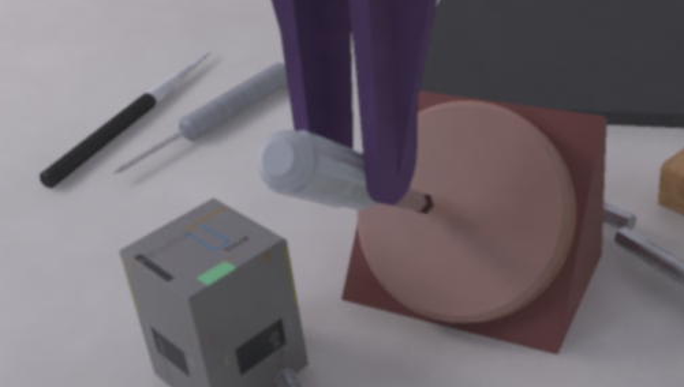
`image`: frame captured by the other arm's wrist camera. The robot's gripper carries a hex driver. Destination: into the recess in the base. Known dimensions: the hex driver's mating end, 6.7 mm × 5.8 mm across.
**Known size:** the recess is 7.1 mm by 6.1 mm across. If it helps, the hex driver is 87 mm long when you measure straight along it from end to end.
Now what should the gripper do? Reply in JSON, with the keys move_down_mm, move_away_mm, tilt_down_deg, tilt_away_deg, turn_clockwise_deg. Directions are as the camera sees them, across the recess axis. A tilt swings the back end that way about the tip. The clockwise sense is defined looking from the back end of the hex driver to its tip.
{"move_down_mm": 0.0, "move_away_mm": -0.1, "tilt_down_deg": 0, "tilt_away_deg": 0, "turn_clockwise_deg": 0}
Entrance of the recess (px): (423,203)
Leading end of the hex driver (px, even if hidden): (416,201)
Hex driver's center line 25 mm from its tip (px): (385,191)
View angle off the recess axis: 21°
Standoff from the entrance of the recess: 5.6 mm
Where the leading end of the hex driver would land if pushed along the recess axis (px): (423,203)
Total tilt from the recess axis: 0°
